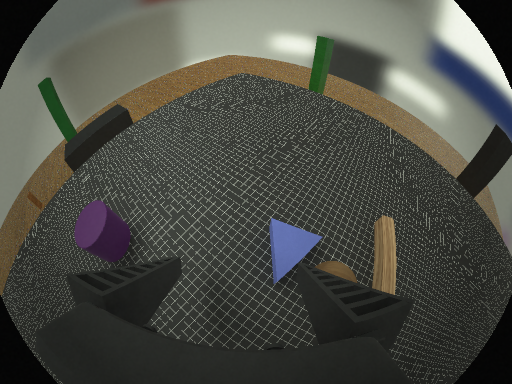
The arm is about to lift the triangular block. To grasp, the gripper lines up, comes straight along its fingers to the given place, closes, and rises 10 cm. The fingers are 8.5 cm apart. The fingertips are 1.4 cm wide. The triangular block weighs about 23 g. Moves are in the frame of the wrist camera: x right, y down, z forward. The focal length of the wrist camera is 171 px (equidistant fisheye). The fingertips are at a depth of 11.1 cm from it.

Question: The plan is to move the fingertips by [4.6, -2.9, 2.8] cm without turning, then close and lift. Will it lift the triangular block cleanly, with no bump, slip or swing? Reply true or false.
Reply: false

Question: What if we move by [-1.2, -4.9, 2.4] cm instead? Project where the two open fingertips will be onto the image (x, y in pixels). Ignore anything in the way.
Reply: [176, 198] and [277, 202]

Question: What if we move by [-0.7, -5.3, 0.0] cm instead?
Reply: [168, 193] and [290, 197]
